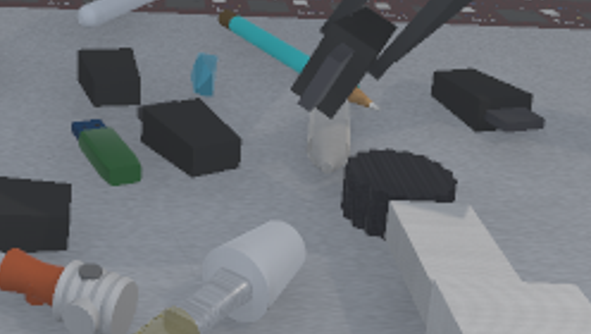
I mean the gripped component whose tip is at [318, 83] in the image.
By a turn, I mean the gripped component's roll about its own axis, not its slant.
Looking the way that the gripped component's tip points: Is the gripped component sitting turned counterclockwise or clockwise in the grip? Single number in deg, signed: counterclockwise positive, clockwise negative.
-7
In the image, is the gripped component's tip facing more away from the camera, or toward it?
Toward
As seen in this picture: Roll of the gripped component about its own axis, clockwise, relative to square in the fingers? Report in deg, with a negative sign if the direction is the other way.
-7
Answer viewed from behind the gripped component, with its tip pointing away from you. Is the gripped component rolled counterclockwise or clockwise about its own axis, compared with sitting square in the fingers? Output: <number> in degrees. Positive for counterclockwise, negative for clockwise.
-7
